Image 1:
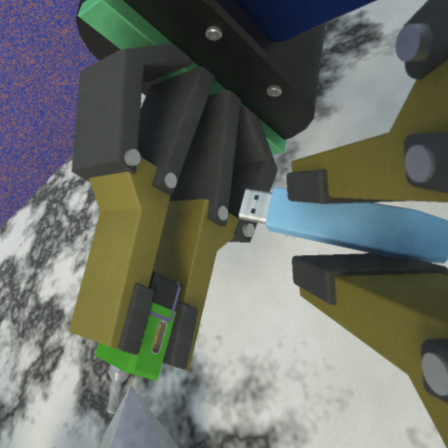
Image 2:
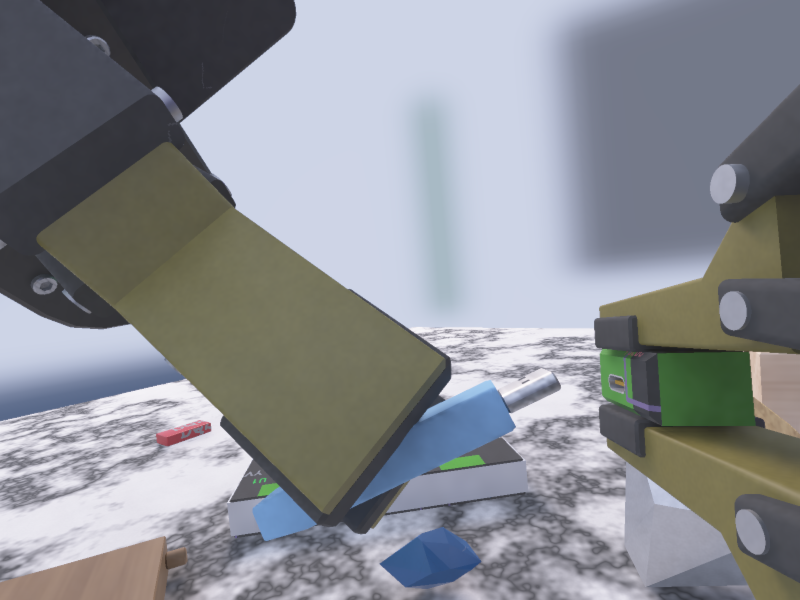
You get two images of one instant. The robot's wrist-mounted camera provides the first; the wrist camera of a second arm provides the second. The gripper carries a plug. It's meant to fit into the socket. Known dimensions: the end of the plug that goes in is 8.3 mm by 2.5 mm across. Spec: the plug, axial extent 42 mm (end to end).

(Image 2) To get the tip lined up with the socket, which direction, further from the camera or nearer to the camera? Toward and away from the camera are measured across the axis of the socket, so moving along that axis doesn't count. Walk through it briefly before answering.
Image 2: tip at (552, 377), socket at (616, 383)
Image 1: tip at (242, 203), socket at (159, 337)
Let g be the gap along the axis, d the offset away from image 2's camera, and s the offset downward in image 2
s ≈ -1.0 mm
In image 2 it looks 7.4 mm out along the axis: 0.95 g + 0.32 d = 7.4
In image 1 it looks -37.7 mm across the axis (down is positive): 0.99 d - 0.15 s = -37.7
Solving: g = 20.7 mm, d = -38.2 mm
Answer: Further
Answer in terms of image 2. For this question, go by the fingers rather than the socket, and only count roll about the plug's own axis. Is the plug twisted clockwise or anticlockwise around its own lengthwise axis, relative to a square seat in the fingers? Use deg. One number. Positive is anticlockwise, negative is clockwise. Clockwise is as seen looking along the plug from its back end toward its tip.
-22
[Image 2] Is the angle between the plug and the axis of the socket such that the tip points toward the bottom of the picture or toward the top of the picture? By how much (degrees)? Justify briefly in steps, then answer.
Tip at (552, 377)
30 mm back along its center line: (346, 476)
If it were straight, that would be at (323, 380)
The difference has a component of 97.9 px toward the bottom of the picture
At about 7.69 px/mm, that's 97.9 / 7.69 = 12.7 mm
Its back end leans asin(12.7 / 30) = 25° that way, so its tip points toward the top of the picture
Answer: Up, 25 degrees
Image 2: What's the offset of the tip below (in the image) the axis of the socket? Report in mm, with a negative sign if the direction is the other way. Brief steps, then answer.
Tip at (552, 377), socket at (616, 383)
Gap along the axis ≈ 20.9 mm
Pushed straight in, it lands at (728, 375)
Its miss has a component of 6.4 px toward the top of the picture
Scale that way ≈ 6.22 px/mm
Offset = 6.4 / 6.22 = 1.0 mm
Answer: -1.0
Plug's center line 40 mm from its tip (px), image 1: (437, 240)
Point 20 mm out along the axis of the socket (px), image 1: (216, 359)
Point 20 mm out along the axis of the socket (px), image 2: (517, 384)
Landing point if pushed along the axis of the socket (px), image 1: (183, 202)
